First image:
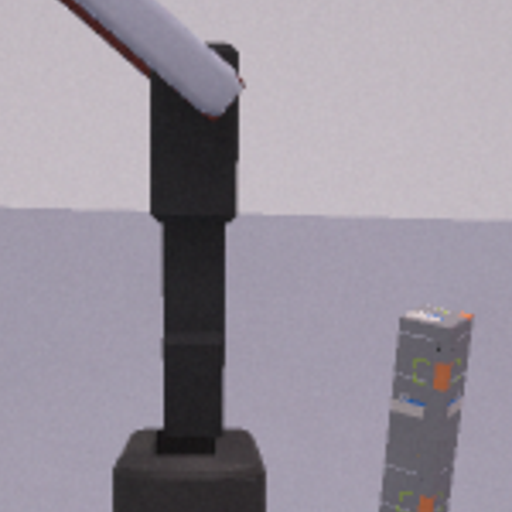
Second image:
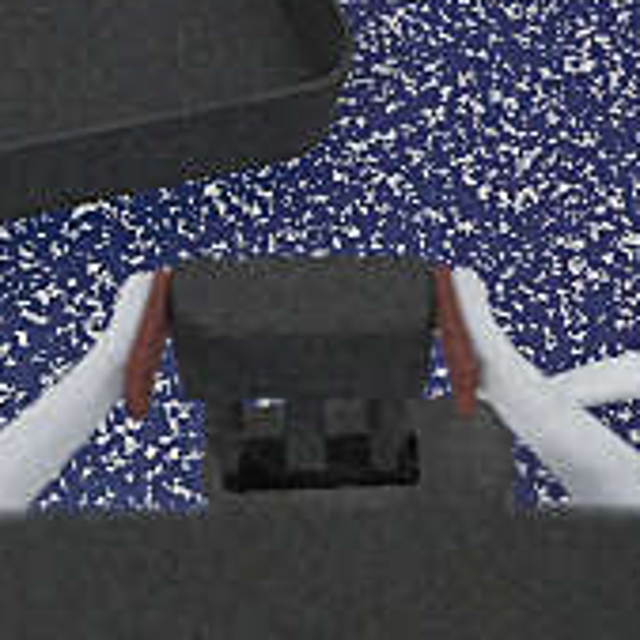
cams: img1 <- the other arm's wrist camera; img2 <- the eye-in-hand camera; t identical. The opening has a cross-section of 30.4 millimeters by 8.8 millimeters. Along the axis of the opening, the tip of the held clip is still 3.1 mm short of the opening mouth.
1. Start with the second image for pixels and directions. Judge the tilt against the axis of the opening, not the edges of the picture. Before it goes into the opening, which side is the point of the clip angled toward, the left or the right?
It's angled toward the left.
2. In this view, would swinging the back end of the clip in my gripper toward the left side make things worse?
No
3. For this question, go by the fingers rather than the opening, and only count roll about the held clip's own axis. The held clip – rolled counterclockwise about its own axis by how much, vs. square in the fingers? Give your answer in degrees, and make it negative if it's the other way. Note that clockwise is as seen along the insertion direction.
0.0
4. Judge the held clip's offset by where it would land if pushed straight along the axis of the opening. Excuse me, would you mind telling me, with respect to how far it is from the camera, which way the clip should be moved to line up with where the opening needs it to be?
Nearer the camera
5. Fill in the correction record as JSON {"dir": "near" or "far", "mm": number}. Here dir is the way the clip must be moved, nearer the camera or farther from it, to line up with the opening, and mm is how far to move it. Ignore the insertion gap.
{"dir": "near", "mm": 1.7}
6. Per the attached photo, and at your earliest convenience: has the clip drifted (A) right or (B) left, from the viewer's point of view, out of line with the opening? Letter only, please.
B
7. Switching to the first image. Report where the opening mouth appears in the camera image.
(184, 441)
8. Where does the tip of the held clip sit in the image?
(194, 418)
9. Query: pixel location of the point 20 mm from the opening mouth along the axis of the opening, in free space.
(184, 297)
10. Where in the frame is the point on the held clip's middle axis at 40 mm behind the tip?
(195, 127)
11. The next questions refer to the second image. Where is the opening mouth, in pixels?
(319, 461)
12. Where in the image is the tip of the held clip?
(306, 446)
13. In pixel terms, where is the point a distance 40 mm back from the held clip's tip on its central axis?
(302, 325)
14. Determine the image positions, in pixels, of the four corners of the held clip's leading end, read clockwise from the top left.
(221, 422), (392, 421), (394, 470), (219, 471)
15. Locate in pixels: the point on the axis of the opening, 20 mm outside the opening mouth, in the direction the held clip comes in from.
(306, 408)
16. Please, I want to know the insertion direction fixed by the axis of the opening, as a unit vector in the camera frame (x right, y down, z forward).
[0.13, 0.58, 0.80]
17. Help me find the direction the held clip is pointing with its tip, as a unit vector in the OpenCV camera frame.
[0.04, 0.59, 0.81]
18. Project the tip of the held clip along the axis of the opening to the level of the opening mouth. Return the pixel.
(308, 453)
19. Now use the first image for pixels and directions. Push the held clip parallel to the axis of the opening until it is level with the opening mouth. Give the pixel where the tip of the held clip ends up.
(194, 439)
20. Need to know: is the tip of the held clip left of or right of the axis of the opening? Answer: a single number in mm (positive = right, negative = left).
+1.3
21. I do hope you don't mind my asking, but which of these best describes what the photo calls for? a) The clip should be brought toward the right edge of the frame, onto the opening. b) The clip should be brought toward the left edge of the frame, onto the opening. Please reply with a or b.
b
